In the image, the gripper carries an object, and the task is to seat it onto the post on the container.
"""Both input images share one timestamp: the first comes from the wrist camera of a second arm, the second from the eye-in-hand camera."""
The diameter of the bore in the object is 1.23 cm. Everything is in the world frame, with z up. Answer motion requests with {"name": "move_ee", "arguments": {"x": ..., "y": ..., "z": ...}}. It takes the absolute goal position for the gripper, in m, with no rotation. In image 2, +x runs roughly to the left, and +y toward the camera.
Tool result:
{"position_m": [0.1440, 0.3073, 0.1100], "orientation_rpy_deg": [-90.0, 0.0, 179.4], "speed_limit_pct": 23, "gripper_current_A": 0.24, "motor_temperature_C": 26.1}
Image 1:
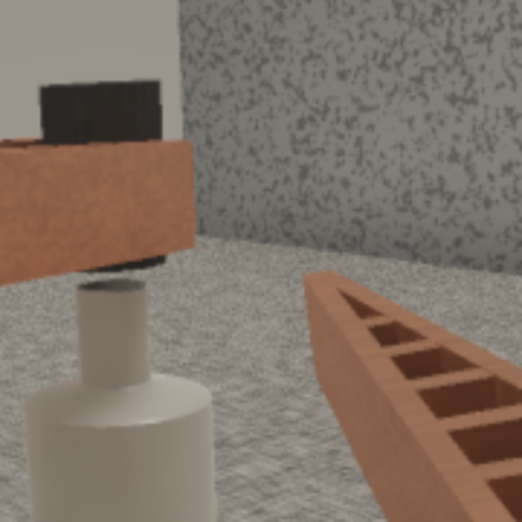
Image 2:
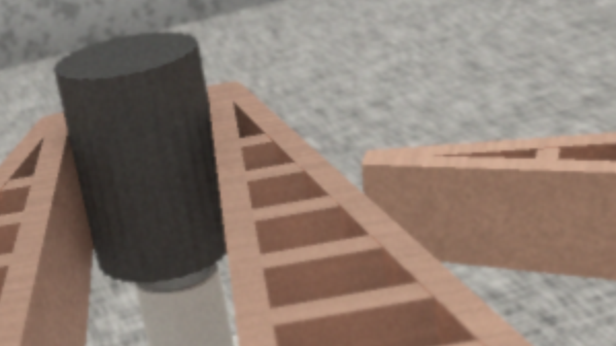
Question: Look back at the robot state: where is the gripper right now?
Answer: [0.1440, 0.3073, 0.1100]
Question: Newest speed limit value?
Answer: 23%
